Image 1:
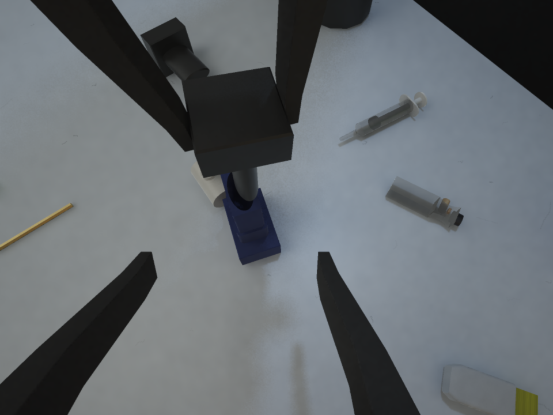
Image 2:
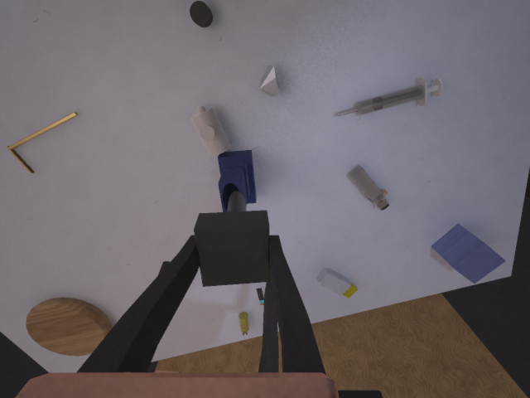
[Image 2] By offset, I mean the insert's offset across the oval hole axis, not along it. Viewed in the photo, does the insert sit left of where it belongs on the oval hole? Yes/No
No
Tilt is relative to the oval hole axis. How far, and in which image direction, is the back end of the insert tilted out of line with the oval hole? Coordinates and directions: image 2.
3° to the right
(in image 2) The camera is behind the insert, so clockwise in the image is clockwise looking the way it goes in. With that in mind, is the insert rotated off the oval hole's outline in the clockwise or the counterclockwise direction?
It's rotated off in the clockwise direction.
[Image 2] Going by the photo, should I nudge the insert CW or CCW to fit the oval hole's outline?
Nudge it 4° CCW.
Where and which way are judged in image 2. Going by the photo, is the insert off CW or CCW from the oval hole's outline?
It's off 4° CW.
